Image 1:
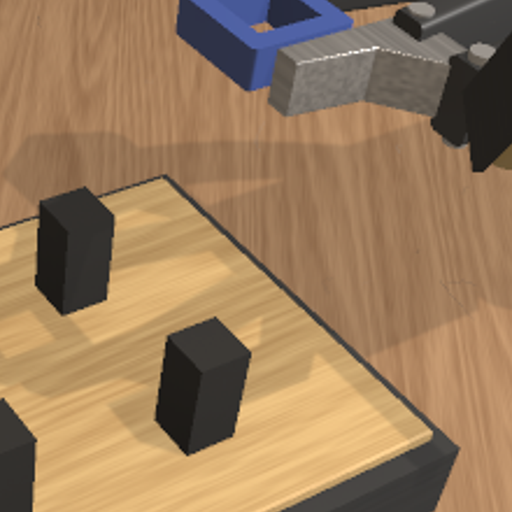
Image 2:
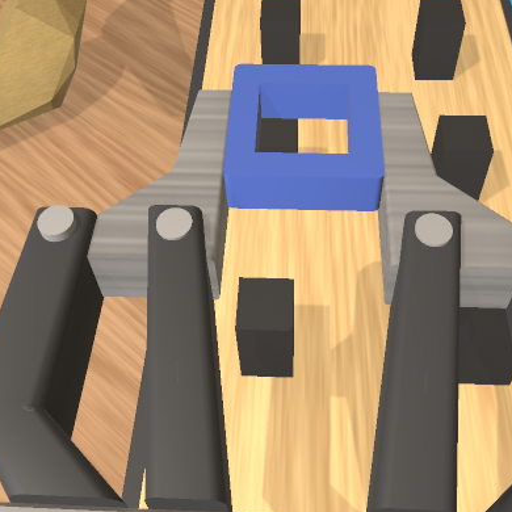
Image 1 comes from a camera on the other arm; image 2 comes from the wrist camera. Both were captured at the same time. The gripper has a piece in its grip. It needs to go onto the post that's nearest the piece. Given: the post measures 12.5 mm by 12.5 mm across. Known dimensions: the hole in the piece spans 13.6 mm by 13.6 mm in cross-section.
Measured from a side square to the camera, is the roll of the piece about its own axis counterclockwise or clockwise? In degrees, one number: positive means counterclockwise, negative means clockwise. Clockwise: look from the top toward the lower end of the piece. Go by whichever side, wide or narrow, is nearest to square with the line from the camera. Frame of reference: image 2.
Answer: 0

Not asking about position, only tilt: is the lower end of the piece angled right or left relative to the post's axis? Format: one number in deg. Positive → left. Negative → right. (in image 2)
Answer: 0

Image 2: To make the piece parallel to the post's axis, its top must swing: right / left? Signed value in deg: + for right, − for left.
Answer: 0

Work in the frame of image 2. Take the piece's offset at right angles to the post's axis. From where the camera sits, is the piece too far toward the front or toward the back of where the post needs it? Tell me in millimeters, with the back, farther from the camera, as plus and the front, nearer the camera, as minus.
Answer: -6.7 mm

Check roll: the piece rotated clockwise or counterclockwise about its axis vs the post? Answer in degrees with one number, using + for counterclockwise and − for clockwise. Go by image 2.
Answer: 0
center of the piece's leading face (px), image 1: x=258, y=48
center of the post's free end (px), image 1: x=209, y=343
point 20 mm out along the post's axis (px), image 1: x=223, y=266
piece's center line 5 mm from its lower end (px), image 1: x=263, y=22
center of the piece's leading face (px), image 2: x=303, y=151
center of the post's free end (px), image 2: x=265, y=303
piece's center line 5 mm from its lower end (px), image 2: x=303, y=130
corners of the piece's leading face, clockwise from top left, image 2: x=237, y=99, x=371, y=100, x=379, y=212, x=226, y=209
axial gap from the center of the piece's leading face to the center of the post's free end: 60.7 mm
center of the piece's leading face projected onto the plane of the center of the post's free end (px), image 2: x=301, y=331
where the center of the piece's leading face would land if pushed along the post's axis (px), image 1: x=211, y=311

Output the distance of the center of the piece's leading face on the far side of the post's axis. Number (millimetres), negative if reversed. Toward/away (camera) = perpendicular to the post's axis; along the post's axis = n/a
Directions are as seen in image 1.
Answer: 10.2
